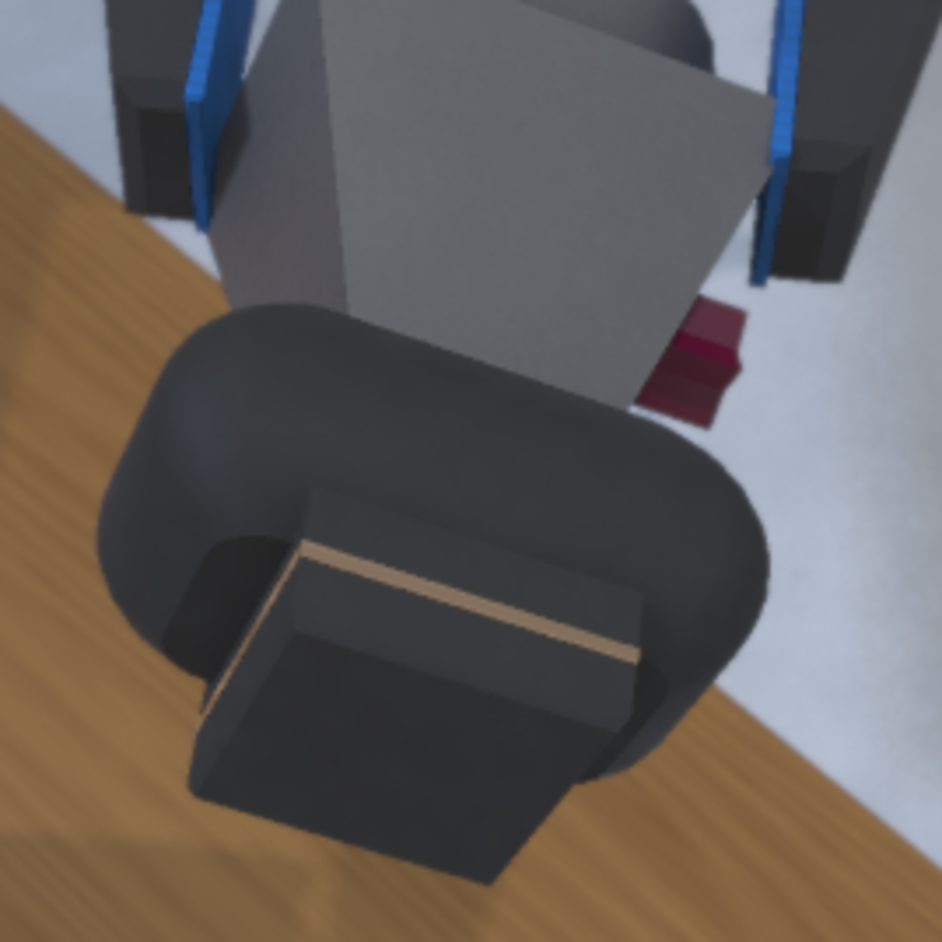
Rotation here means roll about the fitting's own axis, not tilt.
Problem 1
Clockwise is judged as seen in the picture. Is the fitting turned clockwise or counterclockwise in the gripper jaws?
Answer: clockwise

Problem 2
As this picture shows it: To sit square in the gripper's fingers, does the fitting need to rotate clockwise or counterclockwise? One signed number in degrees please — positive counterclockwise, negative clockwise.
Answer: +19

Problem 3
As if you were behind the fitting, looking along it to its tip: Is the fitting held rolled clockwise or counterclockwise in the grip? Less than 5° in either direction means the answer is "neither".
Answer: counterclockwise
